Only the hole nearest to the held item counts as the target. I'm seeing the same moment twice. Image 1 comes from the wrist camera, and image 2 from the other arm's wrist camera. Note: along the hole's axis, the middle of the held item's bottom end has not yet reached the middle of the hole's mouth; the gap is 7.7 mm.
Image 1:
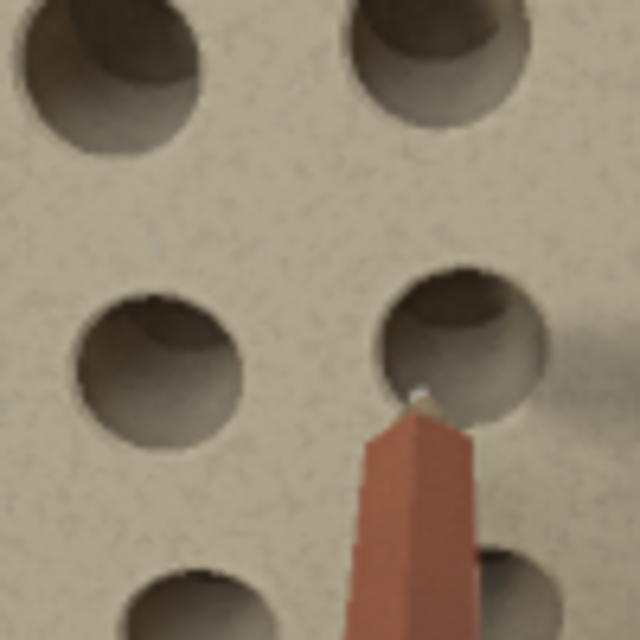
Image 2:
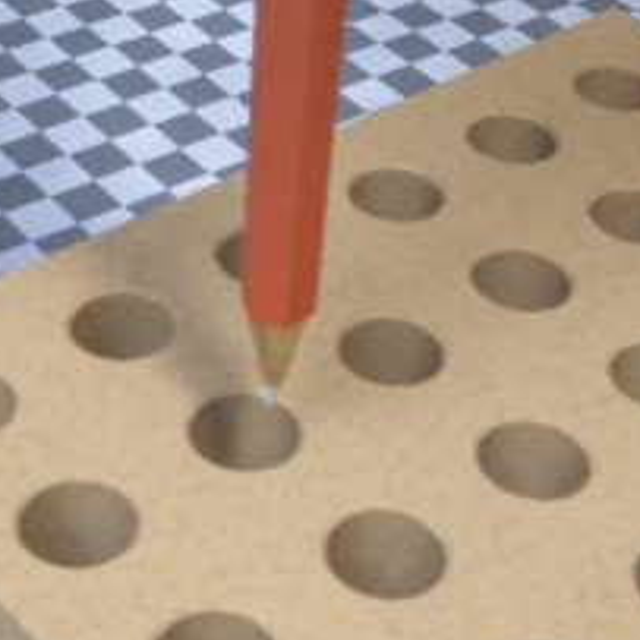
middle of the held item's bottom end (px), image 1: (423, 392)
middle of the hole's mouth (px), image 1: (464, 353)
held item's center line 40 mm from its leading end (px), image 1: (416, 575)
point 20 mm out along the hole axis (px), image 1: (470, 433)
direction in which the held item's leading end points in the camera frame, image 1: [0.03, -0.44, 0.90]
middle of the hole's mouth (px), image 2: (245, 427)
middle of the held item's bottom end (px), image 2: (270, 403)
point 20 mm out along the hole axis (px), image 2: (252, 323)
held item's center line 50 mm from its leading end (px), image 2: (293, 97)
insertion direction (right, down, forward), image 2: [-0.04, 0.66, 0.75]
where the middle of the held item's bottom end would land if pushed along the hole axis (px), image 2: (267, 441)
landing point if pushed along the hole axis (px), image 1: (422, 363)
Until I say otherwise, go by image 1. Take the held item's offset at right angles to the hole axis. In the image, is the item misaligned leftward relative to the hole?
Yes
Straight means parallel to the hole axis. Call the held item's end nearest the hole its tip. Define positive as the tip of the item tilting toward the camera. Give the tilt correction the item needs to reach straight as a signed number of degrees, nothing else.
2
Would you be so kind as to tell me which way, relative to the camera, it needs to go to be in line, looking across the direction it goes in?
Toward the camera
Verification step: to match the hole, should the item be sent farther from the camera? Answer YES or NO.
NO
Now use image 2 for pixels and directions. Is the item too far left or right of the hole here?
right
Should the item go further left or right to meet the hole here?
left
